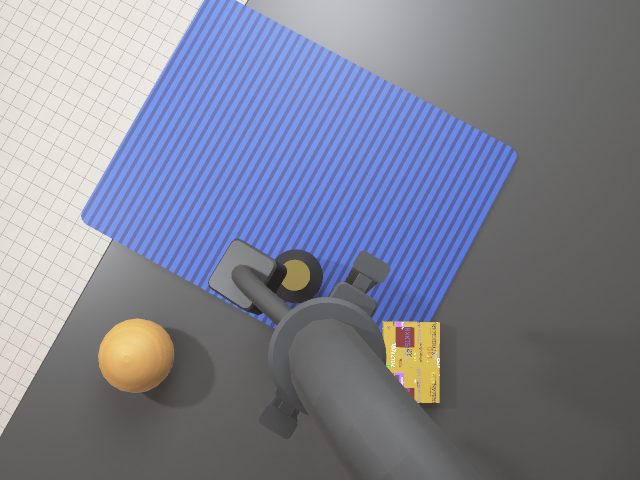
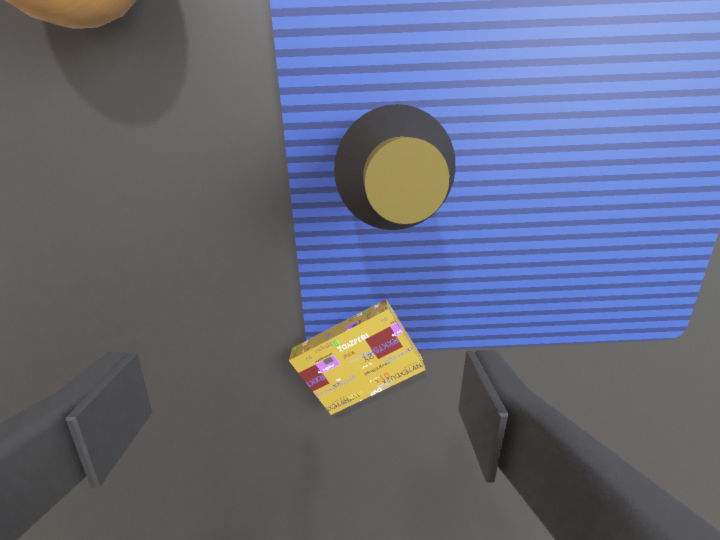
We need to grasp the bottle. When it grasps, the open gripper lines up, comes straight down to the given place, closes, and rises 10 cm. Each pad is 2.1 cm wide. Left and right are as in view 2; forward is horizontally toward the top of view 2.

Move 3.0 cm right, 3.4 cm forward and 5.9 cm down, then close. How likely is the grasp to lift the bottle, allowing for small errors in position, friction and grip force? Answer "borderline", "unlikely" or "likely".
borderline

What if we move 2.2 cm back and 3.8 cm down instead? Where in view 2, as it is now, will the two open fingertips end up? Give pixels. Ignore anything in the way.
(208, 365) and (429, 363)

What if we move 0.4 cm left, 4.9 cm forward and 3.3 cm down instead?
(154, 187) and (434, 189)

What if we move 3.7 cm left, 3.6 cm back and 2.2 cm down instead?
(98, 425) and (338, 423)

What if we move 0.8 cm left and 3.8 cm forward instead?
(78, 253) and (444, 253)

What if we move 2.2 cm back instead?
(162, 443) and (454, 440)

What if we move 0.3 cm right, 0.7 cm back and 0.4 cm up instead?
(156, 413) and (474, 410)

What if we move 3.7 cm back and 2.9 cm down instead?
(205, 413) and (431, 410)
